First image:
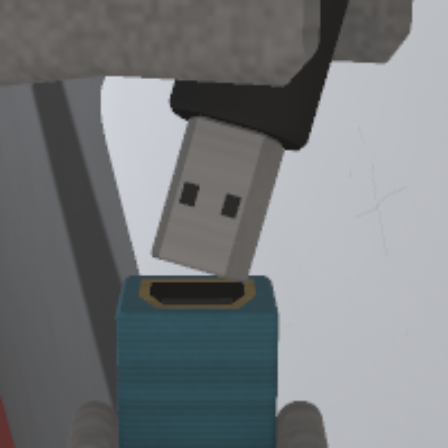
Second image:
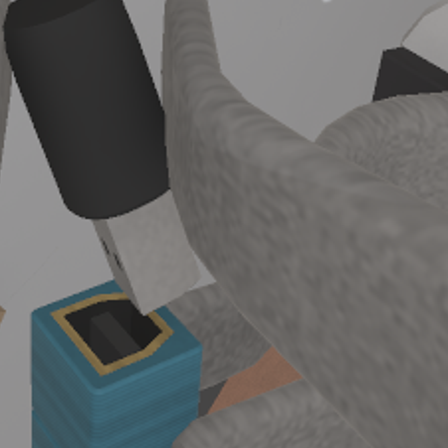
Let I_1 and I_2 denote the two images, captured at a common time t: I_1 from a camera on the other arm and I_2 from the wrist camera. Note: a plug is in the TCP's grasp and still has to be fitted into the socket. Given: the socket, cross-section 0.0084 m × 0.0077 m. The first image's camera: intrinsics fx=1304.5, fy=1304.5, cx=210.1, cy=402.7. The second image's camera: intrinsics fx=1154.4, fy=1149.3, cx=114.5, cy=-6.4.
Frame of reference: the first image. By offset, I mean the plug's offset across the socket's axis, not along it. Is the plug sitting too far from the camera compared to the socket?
No

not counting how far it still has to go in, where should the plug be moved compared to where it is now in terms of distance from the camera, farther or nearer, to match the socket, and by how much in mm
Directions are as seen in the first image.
farther, 5.3 mm

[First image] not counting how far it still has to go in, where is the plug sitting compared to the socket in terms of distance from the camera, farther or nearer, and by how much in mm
nearer, 5.3 mm

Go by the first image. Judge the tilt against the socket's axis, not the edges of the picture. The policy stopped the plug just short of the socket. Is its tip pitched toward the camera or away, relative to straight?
Its tip is pitched toward the camera.

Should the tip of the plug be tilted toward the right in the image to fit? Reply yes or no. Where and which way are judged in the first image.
yes

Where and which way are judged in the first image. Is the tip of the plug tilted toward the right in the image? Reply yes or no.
no

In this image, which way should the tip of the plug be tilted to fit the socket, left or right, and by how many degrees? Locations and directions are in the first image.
Right, 16 degrees
